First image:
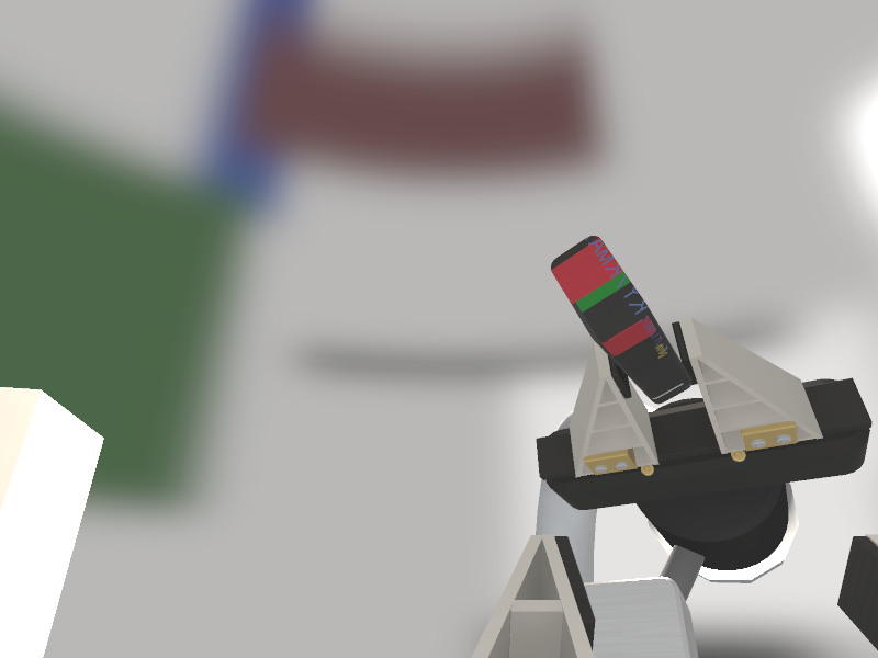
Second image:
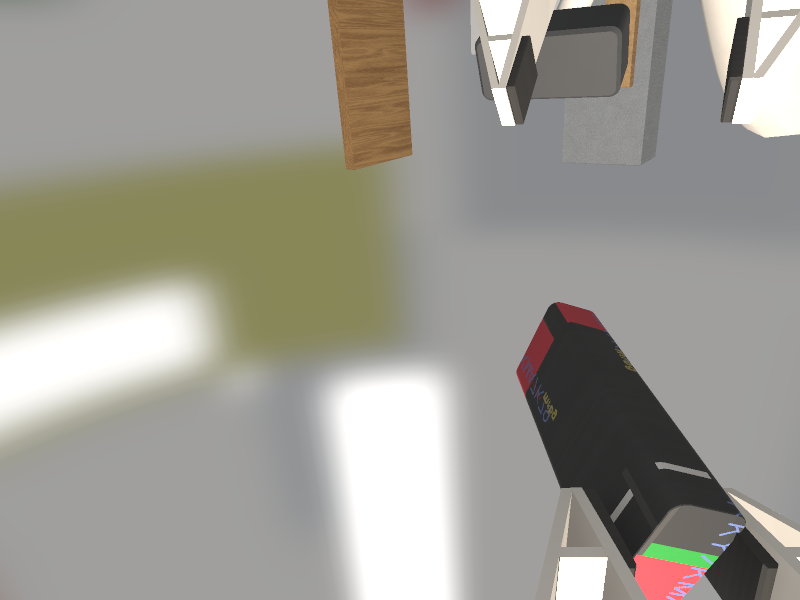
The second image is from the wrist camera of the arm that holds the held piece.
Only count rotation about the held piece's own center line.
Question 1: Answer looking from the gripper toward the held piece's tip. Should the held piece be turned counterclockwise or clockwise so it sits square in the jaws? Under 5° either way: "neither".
Counterclockwise
